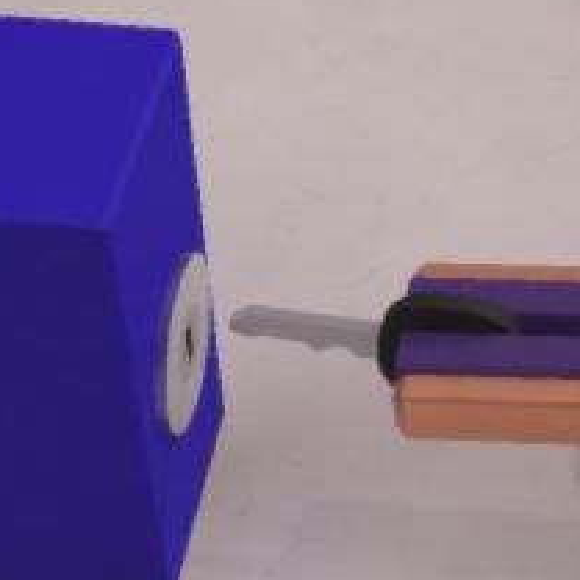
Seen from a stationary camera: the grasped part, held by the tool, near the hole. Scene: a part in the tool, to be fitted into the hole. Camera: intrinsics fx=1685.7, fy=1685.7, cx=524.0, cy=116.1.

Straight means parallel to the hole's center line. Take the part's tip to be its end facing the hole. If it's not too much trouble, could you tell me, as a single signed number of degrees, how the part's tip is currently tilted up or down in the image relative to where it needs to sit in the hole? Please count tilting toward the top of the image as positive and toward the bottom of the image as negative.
+3°
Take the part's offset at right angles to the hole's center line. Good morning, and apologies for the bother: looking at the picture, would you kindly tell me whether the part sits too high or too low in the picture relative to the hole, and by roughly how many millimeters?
Too high, by 4 mm
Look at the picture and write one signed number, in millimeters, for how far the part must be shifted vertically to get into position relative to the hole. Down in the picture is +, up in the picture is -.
+4 mm
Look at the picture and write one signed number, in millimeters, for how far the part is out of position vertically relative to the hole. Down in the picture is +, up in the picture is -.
-4 mm
